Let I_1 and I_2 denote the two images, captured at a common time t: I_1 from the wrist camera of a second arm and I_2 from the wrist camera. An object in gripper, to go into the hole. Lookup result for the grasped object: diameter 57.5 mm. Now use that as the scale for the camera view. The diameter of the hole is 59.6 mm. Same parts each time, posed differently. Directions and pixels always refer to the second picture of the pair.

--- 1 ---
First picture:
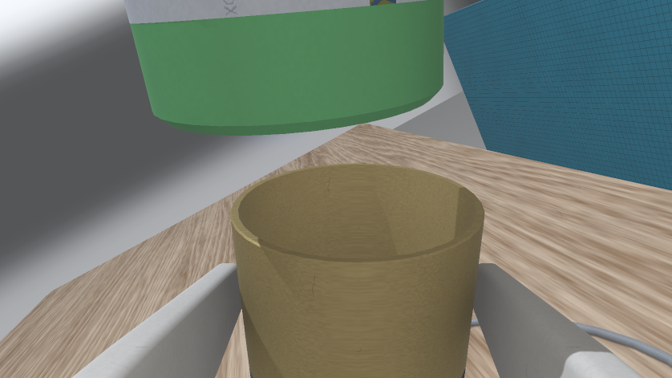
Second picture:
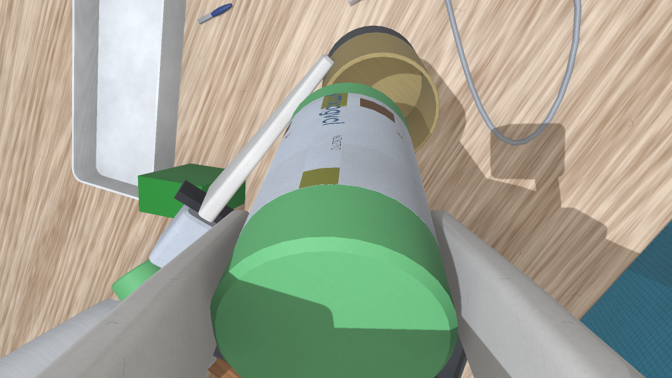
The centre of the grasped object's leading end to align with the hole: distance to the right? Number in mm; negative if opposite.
17
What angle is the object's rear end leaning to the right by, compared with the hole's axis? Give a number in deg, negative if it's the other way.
-3
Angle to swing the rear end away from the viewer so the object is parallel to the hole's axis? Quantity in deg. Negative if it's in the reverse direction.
3
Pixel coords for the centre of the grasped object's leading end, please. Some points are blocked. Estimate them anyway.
x=347, y=141
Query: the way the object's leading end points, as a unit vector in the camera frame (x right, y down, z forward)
[0.05, -0.50, 0.86]

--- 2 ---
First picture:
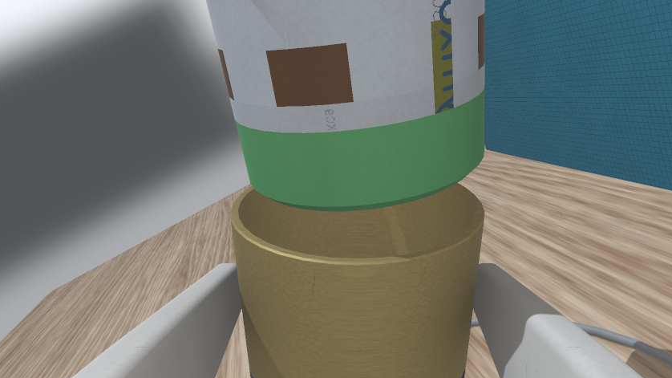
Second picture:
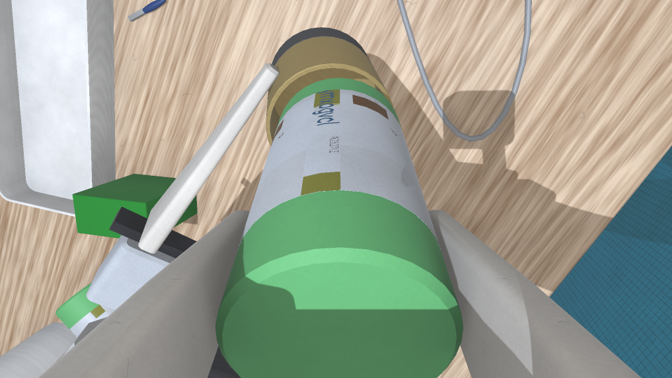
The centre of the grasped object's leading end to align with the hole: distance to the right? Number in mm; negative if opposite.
-3
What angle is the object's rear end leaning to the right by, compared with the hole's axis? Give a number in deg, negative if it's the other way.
-6
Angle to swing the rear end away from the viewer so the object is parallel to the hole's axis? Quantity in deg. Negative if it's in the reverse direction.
4
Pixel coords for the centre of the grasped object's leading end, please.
x=339, y=137
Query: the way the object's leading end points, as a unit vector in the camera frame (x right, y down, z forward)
[0.00, -0.53, 0.85]

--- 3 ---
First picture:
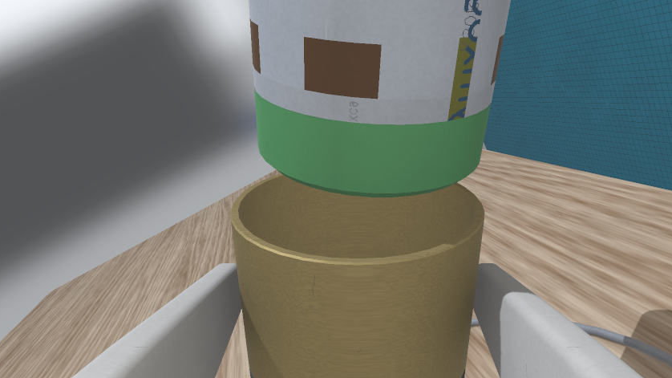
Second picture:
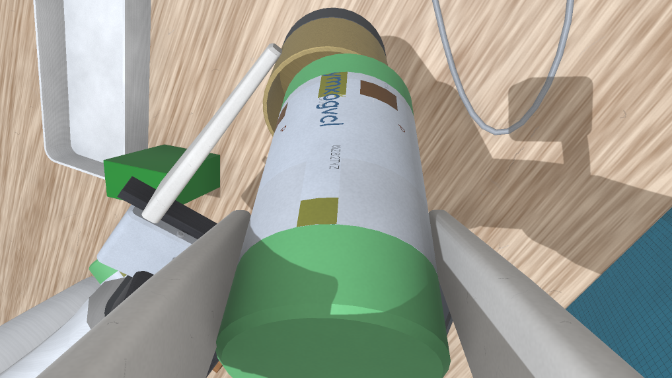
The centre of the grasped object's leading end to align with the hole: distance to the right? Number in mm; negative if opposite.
-9
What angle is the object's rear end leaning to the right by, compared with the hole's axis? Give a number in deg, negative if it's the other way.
-1
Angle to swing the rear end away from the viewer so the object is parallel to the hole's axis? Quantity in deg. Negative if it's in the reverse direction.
-6
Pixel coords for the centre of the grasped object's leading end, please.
x=347, y=112
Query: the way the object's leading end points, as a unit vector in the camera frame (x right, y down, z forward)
[0.05, -0.69, 0.72]

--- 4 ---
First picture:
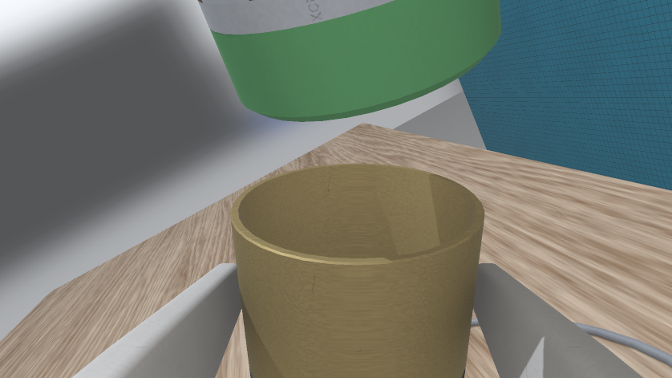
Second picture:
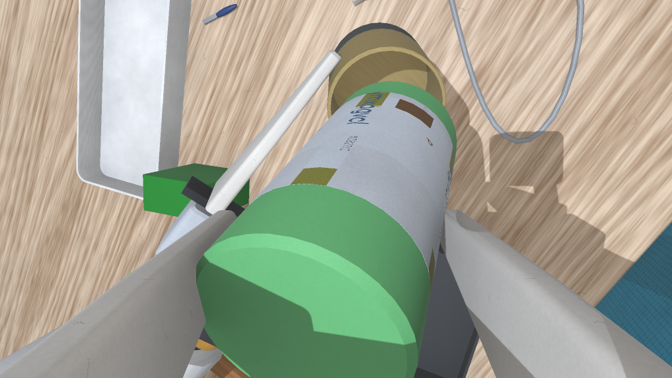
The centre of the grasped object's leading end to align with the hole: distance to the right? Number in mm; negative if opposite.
1
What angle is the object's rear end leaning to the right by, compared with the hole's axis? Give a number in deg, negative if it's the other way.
-17
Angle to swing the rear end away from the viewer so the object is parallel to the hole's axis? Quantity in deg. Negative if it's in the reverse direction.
6
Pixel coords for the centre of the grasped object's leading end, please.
x=393, y=141
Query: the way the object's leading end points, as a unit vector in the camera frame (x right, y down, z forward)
[0.31, -0.50, 0.81]
